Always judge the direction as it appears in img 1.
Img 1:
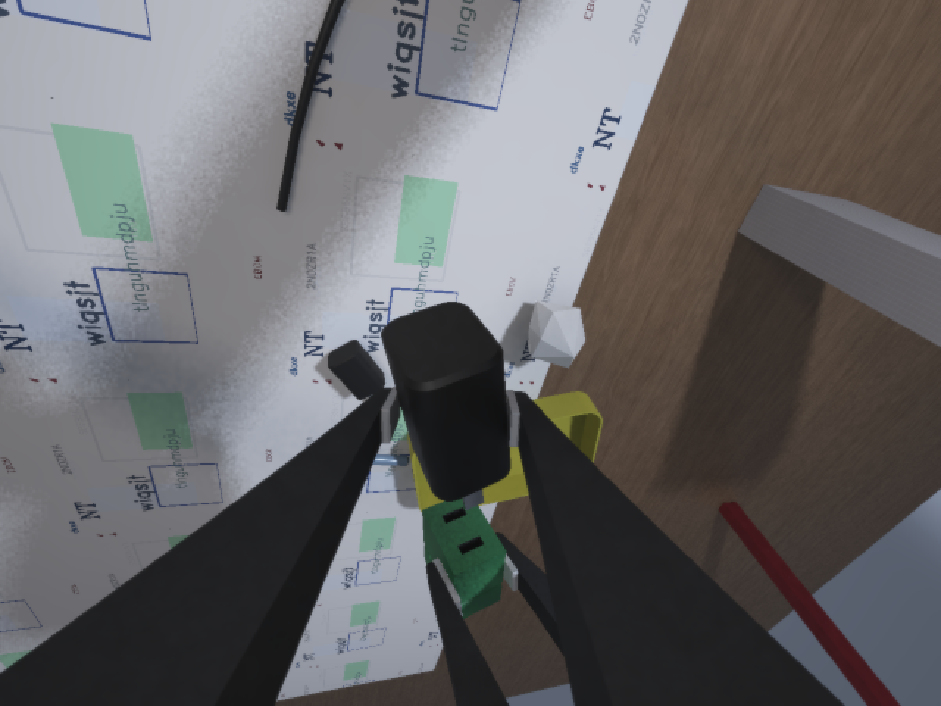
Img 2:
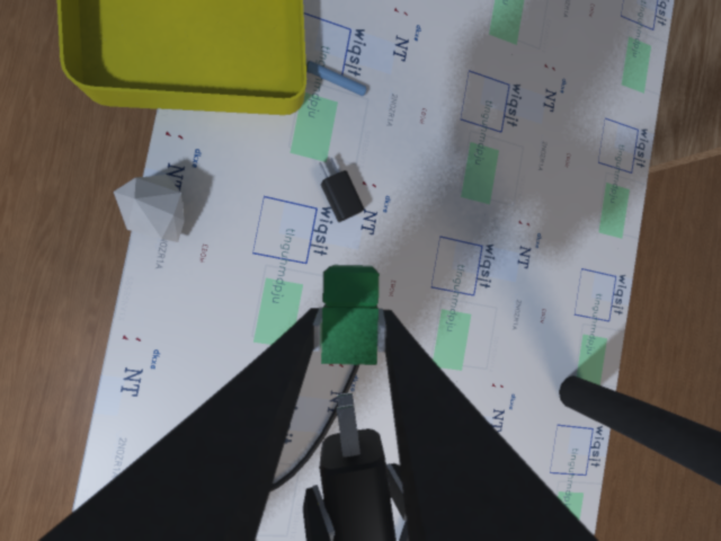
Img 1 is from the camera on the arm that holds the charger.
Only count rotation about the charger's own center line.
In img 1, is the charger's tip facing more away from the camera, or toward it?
Away
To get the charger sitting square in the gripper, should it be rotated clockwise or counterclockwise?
Clockwise
